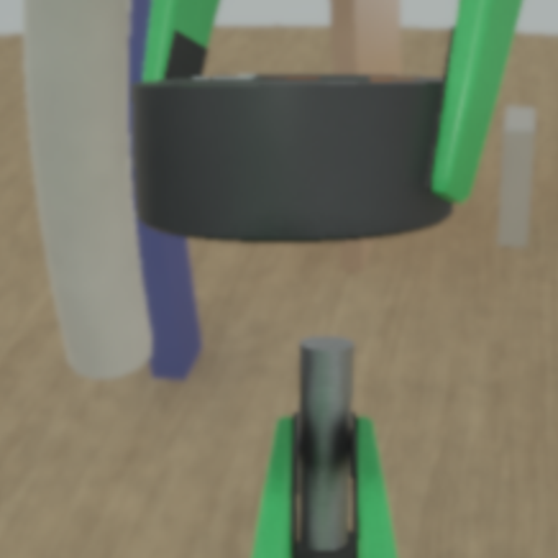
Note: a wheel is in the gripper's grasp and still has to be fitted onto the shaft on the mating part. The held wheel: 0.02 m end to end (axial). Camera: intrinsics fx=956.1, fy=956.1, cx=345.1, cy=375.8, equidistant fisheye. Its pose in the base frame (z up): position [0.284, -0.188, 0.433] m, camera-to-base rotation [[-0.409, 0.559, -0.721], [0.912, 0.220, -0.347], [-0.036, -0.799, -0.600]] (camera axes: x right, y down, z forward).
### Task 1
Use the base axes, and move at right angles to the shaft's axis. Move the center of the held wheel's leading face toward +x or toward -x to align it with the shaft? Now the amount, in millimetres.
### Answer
-x, 4.4 mm

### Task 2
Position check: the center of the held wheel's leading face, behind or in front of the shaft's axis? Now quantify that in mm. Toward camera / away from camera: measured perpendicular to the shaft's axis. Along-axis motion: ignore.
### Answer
in front, 2.5 mm

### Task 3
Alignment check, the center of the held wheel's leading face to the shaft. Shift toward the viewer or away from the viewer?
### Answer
away

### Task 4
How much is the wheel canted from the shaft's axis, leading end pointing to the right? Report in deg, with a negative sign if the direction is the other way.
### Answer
2

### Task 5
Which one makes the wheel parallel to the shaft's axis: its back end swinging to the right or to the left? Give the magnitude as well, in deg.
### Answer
right, 2°

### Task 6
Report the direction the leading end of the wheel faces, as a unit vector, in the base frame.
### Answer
[0.28, 0.09, -0.96]

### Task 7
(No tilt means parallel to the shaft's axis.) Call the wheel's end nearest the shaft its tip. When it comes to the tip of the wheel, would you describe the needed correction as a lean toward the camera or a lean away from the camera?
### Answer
Toward

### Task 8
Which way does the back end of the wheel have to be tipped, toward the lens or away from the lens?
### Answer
Away from the lens

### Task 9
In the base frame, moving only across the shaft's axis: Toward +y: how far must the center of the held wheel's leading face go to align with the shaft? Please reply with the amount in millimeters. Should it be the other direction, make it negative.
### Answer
3.7

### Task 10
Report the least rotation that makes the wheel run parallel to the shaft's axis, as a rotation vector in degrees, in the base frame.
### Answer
[0, -3, 0]
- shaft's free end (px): (326, 343)
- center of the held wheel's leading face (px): (294, 212)
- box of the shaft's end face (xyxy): [299, 336, 354, 350]
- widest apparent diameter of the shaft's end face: 54 px
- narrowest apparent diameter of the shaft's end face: 14 px
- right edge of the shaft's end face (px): (354, 343)
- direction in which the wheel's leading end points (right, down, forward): [0.00, 0.94, 0.34]
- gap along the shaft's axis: 20.7 mm
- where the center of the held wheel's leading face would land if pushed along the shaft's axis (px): (292, 346)
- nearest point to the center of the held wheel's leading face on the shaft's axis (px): (330, 210)
